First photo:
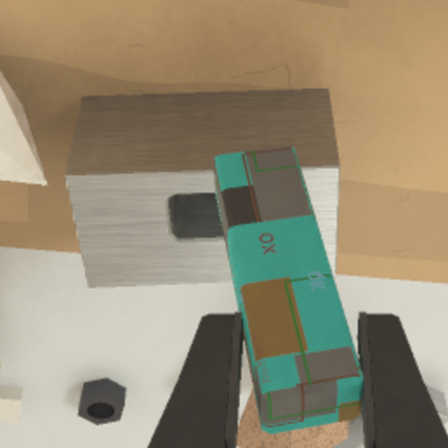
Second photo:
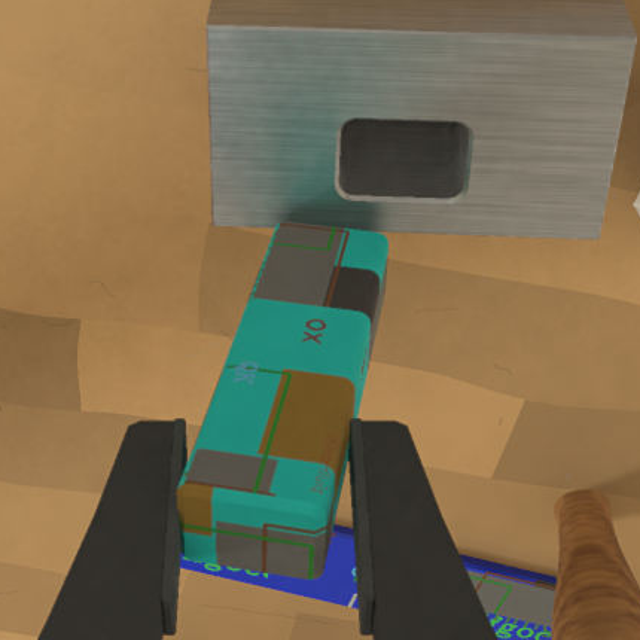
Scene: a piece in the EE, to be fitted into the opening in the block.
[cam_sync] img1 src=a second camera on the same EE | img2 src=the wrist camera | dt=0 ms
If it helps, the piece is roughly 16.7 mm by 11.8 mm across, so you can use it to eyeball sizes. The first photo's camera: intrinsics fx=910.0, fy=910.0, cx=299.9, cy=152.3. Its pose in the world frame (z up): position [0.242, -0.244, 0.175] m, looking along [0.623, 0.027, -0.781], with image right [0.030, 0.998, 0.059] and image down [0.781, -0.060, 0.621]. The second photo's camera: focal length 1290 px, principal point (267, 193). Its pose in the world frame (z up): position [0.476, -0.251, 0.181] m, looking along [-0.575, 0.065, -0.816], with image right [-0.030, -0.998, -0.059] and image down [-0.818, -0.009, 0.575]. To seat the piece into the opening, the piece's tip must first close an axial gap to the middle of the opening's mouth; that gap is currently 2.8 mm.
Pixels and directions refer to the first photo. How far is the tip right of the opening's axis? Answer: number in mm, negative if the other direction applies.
9
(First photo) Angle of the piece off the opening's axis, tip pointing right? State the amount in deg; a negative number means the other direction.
-8.5
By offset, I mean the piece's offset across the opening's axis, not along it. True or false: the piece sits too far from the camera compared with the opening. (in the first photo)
False
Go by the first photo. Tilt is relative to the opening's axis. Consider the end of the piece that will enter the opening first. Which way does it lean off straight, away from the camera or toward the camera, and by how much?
Toward the camera, 3.7°
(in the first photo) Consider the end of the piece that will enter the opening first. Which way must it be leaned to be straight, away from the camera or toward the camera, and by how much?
Away from the camera, 3.7°
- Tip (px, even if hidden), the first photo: (254, 168)
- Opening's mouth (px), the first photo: (211, 217)
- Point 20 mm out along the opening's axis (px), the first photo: (209, 285)
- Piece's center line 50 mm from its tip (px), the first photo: (305, 375)
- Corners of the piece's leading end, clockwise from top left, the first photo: (217, 155), (290, 145), (289, 181), (219, 190)
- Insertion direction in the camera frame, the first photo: [-0.06, -0.62, 0.78]
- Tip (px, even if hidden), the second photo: (331, 257)
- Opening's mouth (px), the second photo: (403, 161)
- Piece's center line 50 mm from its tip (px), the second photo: (261, 496)
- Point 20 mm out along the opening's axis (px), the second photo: (407, 248)
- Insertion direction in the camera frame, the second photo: [0.06, -0.58, 0.82]
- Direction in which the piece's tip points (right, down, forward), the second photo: [0.20, -0.51, 0.84]
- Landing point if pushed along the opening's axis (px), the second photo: (331, 245)
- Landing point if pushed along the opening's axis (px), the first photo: (254, 160)
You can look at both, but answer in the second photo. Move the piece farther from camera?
No
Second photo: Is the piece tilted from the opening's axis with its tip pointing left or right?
Right
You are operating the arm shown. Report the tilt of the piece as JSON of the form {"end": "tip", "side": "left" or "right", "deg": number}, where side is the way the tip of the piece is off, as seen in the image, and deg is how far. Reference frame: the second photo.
{"end": "tip", "side": "right", "deg": 8.1}
